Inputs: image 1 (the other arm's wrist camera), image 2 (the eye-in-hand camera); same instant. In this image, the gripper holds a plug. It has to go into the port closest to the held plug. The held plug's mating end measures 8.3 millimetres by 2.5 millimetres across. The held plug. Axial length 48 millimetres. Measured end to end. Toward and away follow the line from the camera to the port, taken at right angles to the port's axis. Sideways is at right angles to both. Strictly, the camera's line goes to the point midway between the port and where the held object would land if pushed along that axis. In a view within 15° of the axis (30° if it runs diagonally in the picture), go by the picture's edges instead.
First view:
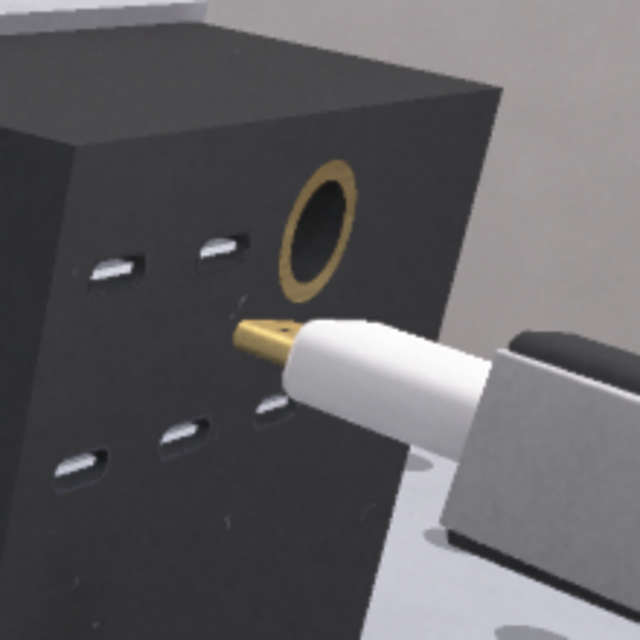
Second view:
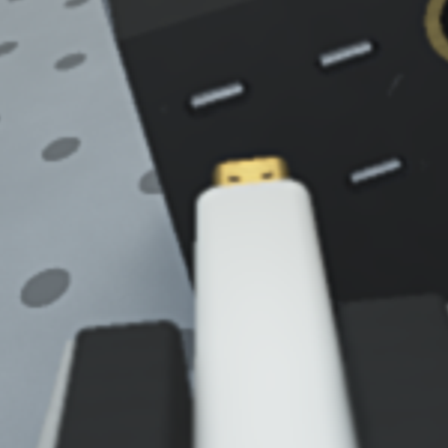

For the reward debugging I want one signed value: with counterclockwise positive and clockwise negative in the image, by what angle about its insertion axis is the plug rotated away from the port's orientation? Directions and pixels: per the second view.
-6.3°

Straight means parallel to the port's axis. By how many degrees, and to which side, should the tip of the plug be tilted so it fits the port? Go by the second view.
10.4° to the left

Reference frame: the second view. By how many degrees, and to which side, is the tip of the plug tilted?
10.4° to the right

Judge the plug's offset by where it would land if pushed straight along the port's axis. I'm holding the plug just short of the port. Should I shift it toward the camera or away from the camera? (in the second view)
I should shift it toward the camera.

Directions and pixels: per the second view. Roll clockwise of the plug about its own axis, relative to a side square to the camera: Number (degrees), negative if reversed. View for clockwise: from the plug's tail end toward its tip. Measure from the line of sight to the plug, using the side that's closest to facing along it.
-3.4

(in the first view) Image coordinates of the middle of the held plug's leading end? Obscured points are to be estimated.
(263, 334)

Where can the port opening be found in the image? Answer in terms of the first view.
(118, 274)

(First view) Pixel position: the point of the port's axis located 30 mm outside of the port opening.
(435, 368)

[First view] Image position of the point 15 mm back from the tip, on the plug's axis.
(409, 388)

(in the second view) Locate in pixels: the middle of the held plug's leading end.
(250, 169)

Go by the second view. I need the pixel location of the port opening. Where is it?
(218, 98)

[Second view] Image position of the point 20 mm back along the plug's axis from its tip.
(262, 302)

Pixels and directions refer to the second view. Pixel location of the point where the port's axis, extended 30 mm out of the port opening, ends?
(279, 247)

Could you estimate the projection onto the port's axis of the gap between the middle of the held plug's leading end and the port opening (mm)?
14.5

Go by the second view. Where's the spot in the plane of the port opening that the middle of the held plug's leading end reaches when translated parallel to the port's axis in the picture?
(224, 107)

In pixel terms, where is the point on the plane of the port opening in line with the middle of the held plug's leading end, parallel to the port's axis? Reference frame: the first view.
(117, 290)

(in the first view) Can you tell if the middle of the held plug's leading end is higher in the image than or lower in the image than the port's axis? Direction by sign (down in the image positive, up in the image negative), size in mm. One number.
+1.3
